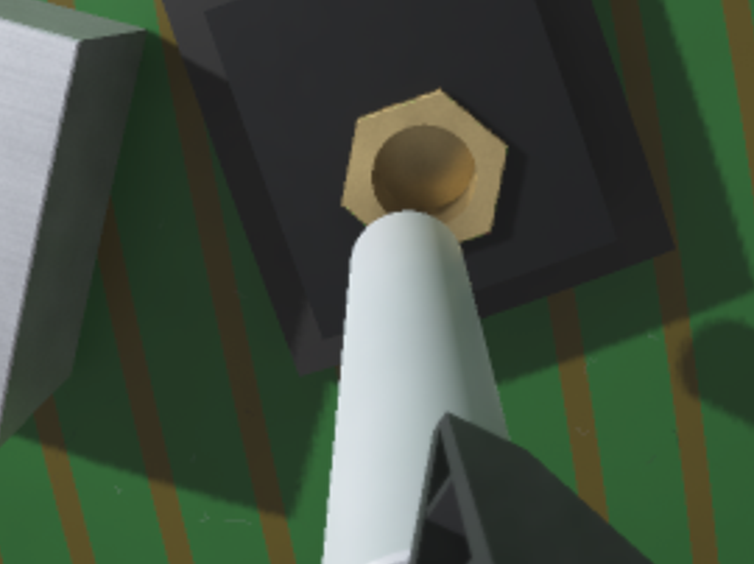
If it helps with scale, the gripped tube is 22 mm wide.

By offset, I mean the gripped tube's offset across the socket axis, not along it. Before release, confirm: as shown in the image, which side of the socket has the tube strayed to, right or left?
Left

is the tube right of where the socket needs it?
no

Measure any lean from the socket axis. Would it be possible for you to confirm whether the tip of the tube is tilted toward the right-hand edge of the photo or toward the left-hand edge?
It is tilted toward the left-hand edge.

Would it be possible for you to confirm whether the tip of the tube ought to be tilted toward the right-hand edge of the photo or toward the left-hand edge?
It ought to be tilted toward the right-hand edge.

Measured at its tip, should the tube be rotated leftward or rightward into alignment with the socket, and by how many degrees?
Rightward, 3°

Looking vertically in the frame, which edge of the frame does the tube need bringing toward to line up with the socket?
The top edge

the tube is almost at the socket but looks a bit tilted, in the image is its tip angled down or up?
its tip is angled up.

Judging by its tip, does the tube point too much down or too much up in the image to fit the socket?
up
